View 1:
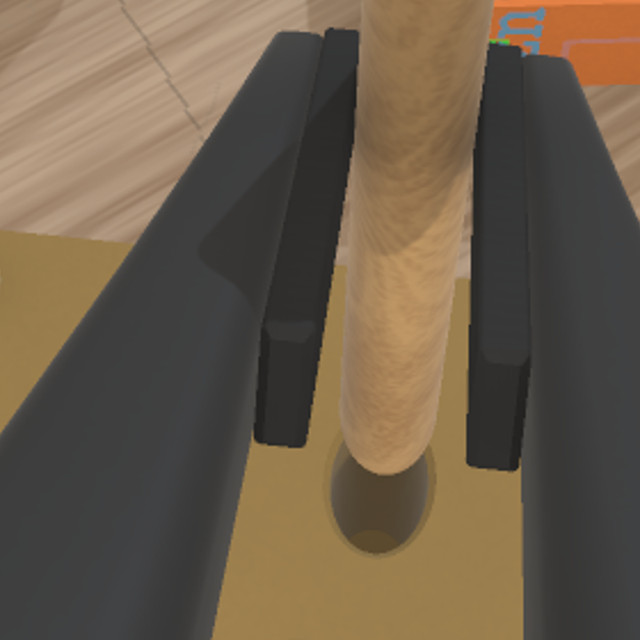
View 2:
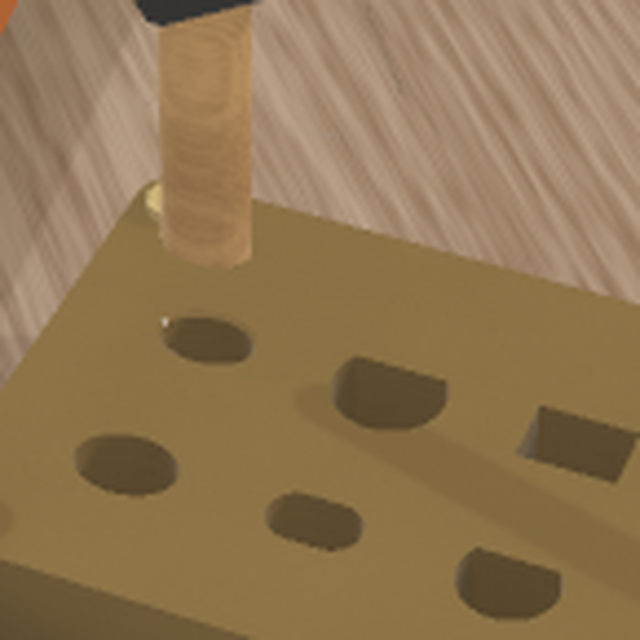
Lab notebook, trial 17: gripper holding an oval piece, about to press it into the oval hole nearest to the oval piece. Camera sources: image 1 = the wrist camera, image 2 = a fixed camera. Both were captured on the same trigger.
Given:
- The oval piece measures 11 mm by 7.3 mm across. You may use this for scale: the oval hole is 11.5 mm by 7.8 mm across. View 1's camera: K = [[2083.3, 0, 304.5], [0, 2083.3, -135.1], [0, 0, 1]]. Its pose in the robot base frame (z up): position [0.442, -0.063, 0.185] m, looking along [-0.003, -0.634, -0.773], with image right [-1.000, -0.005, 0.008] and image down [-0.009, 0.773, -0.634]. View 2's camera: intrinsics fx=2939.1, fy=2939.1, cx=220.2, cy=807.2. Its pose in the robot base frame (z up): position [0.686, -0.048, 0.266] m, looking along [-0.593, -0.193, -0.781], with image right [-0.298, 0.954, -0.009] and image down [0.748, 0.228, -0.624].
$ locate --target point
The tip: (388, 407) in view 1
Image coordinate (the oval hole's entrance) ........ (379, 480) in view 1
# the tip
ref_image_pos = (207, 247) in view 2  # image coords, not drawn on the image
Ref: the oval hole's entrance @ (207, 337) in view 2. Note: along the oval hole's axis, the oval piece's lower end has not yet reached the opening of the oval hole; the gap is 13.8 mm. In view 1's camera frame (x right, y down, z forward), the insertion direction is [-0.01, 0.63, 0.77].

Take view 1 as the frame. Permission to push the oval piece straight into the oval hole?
Yes. It's lined up and straight, so guide it straight in.
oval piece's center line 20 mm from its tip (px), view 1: (400, 278)
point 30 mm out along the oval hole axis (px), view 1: (395, 303)
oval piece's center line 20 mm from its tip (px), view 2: (205, 107)
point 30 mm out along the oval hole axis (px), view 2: (204, 135)
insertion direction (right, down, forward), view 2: [0.01, 0.62, 0.78]
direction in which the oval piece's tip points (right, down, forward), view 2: [0.01, 0.63, 0.78]
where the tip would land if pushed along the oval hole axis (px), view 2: (208, 336)
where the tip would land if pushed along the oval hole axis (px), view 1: (381, 481)
